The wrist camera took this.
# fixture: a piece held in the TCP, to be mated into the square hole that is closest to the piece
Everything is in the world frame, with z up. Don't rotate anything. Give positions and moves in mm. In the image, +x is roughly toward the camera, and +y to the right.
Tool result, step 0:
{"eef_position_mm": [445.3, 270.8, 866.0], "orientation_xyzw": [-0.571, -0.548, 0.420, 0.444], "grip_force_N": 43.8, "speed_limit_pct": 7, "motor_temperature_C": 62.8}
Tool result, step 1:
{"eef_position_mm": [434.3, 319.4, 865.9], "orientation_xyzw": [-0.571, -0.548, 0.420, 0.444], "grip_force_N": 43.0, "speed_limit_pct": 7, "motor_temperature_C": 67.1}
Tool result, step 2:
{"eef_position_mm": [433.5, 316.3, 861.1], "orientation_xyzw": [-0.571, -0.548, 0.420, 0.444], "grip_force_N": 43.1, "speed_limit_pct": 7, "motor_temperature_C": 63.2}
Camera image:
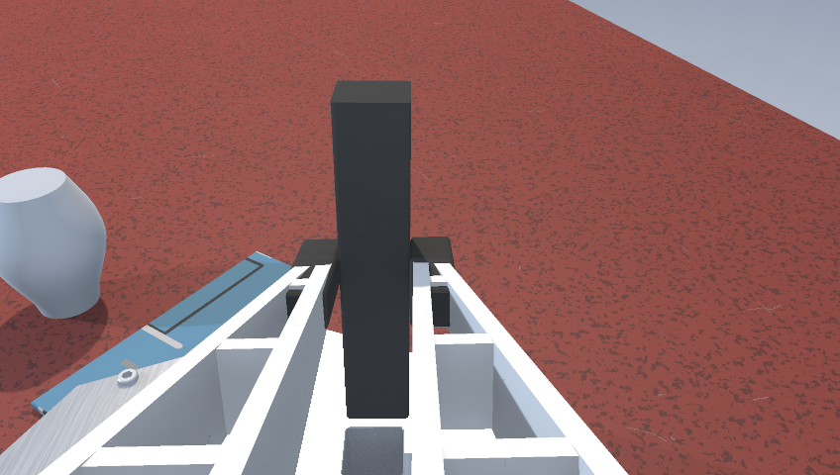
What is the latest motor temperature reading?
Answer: 63.2 C

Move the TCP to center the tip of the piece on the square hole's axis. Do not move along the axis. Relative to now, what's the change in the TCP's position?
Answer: [3.3, -2.2, 0.0]
